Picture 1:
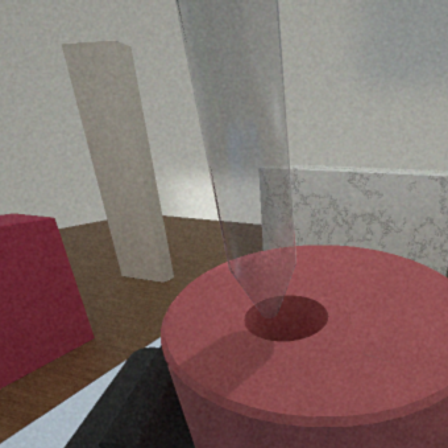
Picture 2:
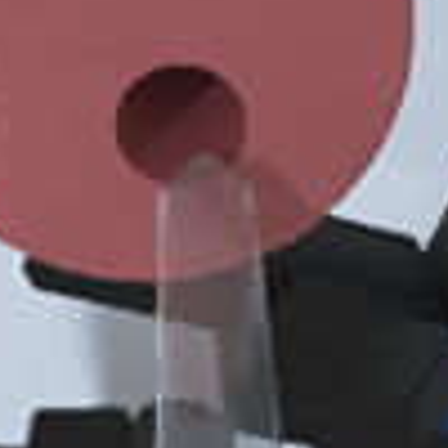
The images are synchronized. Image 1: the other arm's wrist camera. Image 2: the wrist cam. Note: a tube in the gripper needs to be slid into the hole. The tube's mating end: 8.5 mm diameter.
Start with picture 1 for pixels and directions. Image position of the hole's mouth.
[286, 315]
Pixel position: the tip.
[269, 314]
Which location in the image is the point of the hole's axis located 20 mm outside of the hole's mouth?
[277, 169]
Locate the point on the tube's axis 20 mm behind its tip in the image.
[248, 151]
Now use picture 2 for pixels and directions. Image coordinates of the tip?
[204, 164]
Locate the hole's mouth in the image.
[181, 127]
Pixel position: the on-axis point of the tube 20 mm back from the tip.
[210, 289]
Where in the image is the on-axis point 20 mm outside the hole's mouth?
[184, 239]
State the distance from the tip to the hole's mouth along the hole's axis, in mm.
2.2
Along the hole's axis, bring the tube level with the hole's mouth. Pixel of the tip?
[204, 153]
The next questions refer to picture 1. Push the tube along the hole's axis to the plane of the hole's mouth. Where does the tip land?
[271, 327]
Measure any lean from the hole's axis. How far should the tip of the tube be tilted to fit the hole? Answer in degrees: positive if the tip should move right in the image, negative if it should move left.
-2°
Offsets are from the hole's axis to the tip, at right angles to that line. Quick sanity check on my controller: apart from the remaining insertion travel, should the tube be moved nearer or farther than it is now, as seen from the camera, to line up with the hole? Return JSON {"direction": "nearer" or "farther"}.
{"direction": "farther"}
